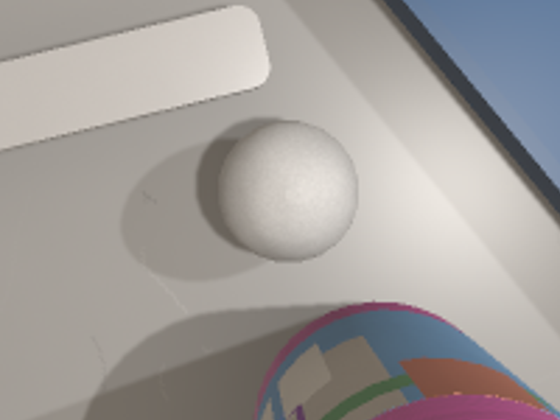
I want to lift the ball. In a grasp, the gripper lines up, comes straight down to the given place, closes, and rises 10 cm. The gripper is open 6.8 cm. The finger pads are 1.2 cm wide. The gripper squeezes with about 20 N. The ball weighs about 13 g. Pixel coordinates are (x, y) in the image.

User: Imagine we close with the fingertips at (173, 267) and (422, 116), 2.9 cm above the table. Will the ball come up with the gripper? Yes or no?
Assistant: No
